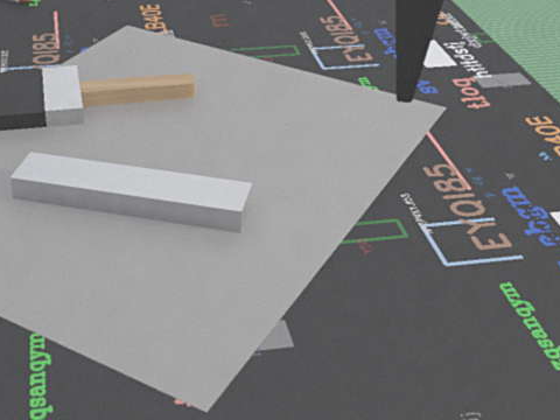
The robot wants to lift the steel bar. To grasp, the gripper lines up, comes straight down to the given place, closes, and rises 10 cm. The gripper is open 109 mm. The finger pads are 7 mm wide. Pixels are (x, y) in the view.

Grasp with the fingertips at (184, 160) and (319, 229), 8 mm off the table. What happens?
It slips out as the fingers close.
